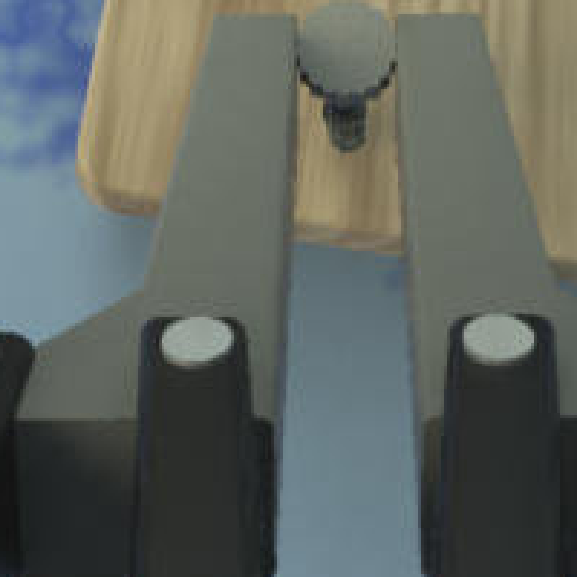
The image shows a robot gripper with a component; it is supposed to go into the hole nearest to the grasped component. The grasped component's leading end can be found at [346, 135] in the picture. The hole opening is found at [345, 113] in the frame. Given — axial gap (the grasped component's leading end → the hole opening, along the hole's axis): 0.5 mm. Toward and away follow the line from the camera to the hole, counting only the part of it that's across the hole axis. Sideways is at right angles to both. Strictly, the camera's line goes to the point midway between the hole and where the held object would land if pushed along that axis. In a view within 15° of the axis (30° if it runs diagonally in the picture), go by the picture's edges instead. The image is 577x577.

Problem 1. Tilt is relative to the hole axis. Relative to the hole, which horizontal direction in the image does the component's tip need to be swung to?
Left
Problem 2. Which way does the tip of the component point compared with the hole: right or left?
Right
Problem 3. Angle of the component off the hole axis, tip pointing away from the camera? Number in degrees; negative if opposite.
4
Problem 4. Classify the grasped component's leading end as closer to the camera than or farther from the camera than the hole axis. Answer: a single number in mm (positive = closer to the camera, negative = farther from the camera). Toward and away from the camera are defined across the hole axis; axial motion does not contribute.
2.3
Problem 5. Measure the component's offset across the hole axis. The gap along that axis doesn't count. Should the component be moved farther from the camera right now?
Yes
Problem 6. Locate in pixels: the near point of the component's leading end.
[339, 152]
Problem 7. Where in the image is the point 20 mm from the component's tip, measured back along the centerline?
[346, 62]
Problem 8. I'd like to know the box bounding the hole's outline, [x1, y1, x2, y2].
[322, 90, 367, 135]
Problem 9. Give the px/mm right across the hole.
9.5
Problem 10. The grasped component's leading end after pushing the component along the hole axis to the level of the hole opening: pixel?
[346, 136]
